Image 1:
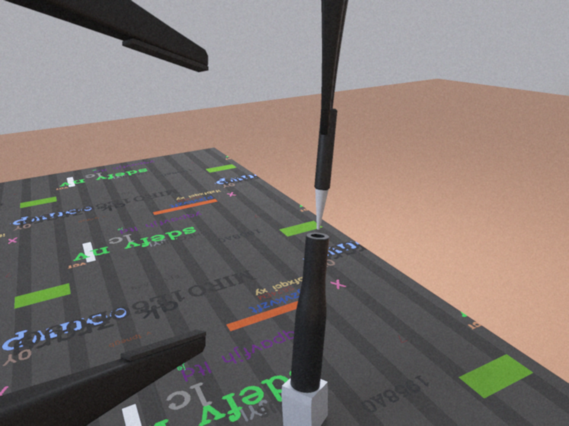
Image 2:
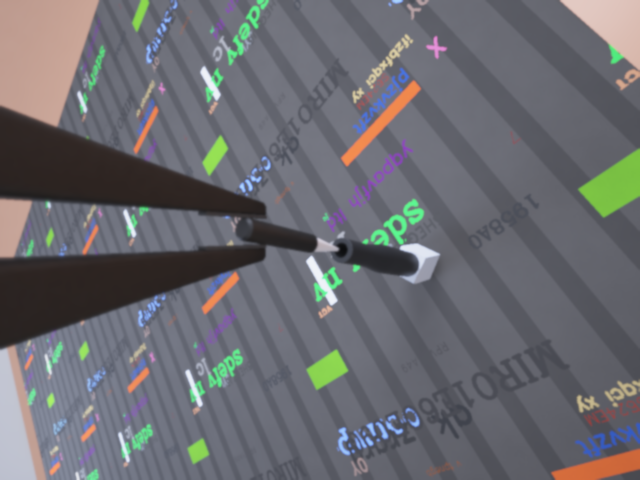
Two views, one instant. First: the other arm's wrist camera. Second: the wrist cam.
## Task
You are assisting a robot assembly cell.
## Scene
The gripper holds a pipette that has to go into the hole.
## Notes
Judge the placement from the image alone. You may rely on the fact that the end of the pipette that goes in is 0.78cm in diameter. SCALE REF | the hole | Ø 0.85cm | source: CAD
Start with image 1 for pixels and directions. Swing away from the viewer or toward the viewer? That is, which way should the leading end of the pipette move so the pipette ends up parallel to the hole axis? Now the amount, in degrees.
0°
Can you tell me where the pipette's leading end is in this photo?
[318, 229]
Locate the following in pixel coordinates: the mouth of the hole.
[317, 235]
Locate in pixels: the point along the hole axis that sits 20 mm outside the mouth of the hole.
[320, 203]
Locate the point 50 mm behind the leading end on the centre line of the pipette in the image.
[326, 144]
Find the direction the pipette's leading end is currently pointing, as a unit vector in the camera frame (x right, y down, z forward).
[-0.07, 0.97, 0.24]
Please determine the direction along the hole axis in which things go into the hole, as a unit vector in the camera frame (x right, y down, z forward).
[-0.06, 0.97, 0.24]
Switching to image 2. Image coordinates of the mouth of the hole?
[341, 250]
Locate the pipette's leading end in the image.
[337, 249]
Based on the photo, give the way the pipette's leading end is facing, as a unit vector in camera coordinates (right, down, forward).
[0.53, 0.13, 0.84]
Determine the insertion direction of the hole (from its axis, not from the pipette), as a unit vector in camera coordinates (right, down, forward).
[0.54, 0.13, 0.83]
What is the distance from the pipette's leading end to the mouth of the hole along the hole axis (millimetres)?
4.1 mm
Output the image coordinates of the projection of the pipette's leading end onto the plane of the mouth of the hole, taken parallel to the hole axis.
[341, 250]
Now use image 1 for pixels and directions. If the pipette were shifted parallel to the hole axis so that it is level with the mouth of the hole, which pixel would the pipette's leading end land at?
[317, 235]
